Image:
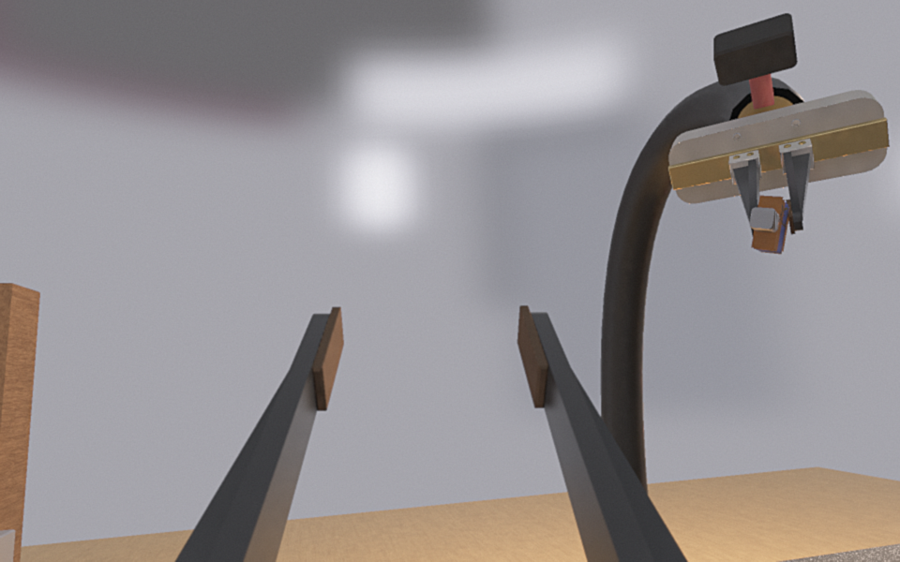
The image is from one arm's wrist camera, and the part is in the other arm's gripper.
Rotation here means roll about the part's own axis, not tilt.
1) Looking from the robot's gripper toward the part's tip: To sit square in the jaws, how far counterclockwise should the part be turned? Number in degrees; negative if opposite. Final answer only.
-16
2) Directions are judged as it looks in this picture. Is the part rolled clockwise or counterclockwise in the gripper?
Clockwise
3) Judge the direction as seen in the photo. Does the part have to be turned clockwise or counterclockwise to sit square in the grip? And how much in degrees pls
16° counterclockwise
